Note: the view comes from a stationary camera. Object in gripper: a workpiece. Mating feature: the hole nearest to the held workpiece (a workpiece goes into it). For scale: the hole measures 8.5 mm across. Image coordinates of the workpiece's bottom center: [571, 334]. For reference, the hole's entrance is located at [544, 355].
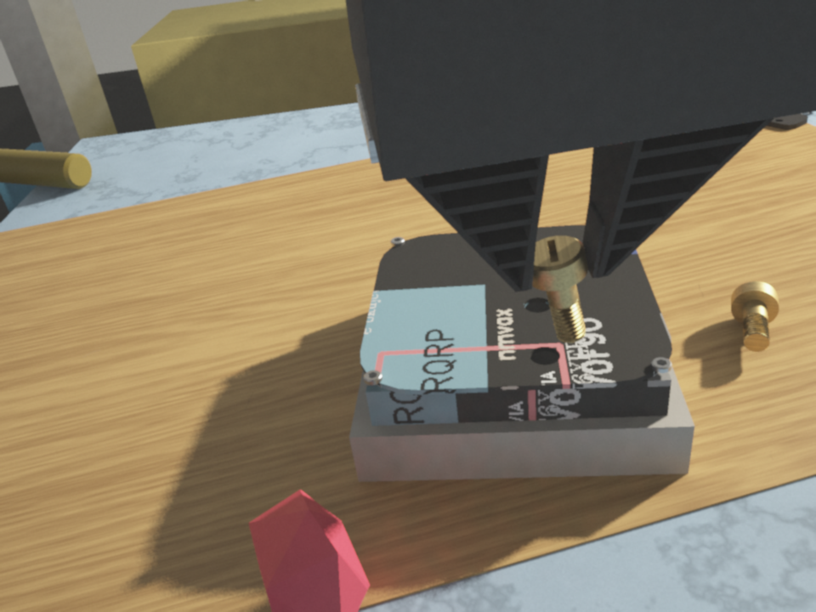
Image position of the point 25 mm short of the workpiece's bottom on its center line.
[554, 258]
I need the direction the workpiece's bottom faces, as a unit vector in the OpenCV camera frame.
[0.30, 0.78, 0.54]
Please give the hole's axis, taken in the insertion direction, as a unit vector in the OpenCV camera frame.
[0.11, 0.83, 0.54]
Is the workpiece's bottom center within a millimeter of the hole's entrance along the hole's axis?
No
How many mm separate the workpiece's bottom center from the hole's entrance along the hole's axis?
9.8 mm
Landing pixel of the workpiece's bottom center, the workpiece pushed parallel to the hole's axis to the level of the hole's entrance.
[571, 363]
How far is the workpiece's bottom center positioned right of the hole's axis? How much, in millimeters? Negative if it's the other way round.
7.2
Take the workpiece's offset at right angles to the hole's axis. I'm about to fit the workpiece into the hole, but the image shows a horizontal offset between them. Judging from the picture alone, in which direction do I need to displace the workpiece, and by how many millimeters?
Left, 7.2 mm.
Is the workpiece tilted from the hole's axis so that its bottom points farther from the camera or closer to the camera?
Farther
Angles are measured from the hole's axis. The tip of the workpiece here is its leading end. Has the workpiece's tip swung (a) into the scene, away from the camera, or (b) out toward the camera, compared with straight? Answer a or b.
a
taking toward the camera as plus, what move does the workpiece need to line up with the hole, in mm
-3.2 mm
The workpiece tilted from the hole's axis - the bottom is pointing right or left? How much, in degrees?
Right, 10°
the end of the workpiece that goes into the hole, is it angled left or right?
right
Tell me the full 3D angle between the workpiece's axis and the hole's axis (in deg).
11°
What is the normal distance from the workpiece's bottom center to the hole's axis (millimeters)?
7.9 mm
